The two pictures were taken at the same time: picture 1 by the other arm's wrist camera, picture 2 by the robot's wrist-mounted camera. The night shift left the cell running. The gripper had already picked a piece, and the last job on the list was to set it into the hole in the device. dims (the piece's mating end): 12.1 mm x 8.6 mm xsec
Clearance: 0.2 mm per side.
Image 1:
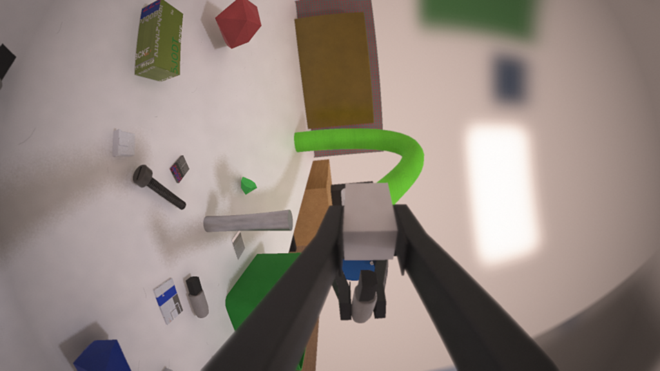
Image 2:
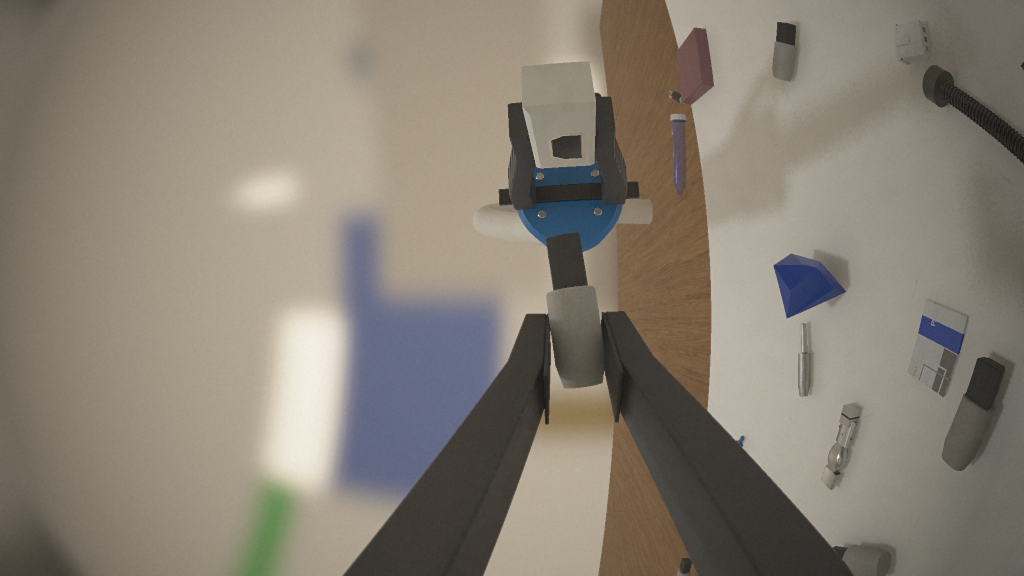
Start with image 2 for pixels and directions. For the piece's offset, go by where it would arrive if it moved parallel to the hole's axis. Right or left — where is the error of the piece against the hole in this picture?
Left
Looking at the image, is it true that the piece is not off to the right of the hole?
Yes
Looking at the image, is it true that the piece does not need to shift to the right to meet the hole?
No
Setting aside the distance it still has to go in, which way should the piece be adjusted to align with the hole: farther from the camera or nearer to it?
Farther
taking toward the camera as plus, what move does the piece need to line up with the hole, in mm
-0.9 mm
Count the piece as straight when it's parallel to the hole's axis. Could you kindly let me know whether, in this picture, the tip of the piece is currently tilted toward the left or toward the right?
The tip is tilted toward the left.
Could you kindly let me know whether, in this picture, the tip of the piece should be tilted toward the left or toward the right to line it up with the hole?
The tip should be tilted toward the right.
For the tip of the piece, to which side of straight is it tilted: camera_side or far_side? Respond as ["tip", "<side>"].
["tip", "camera_side"]
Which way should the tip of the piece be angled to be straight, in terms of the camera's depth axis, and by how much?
Away from the camera, 5°
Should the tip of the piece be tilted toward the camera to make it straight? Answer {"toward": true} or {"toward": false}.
{"toward": false}
